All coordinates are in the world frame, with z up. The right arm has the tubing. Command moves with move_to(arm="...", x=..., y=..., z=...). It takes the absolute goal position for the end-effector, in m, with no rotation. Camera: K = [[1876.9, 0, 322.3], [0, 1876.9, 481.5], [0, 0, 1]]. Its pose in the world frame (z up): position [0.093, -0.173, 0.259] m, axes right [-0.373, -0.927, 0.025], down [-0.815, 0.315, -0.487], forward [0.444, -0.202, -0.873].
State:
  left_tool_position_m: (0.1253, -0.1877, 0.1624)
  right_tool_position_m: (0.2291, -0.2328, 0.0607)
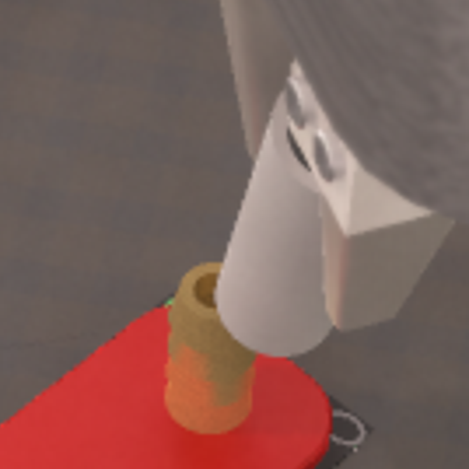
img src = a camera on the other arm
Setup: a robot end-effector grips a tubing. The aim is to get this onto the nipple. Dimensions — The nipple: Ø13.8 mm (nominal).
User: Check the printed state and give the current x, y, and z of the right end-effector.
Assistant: (0.2291, -0.2328, 0.0607)
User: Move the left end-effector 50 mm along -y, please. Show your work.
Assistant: Now at (0.1253, -0.1877, 0.1624)
Move by (0.0000, -0.0500, 0.0000)
x: 0.1253 + 0.0000 = 0.1253
y: -0.1877 - 0.0500 = -0.2377
z: 0.1624 + 0.0000 = 0.1624
Answer: move_to(arm="left", x=0.1253, y=-0.2377, z=0.1624)
